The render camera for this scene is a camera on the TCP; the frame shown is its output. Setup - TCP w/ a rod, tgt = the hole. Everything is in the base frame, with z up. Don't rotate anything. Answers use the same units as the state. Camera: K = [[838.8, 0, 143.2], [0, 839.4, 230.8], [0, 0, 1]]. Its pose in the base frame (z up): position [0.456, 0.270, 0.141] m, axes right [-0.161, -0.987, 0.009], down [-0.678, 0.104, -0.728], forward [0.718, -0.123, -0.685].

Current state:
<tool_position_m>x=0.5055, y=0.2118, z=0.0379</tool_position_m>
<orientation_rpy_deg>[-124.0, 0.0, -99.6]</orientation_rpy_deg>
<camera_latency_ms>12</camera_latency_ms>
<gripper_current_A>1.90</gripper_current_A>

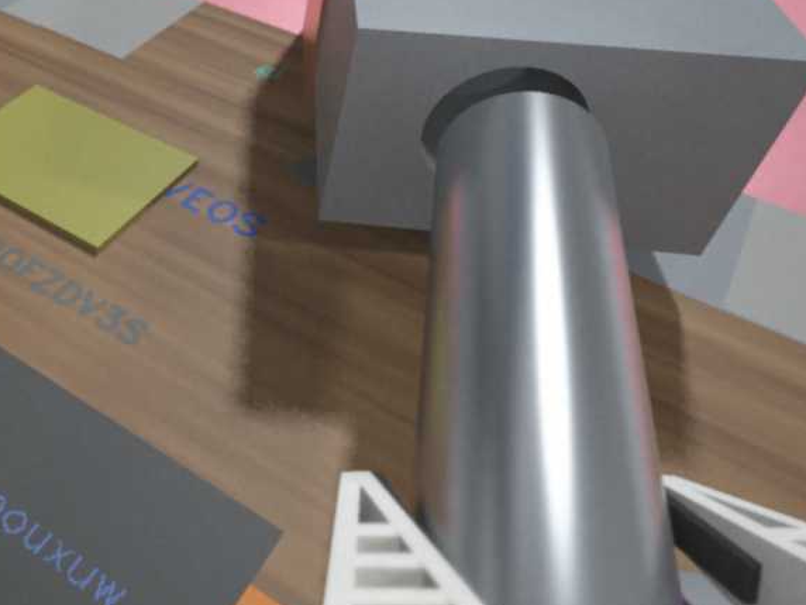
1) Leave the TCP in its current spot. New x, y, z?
x=0.5055, y=0.2118, z=0.0379
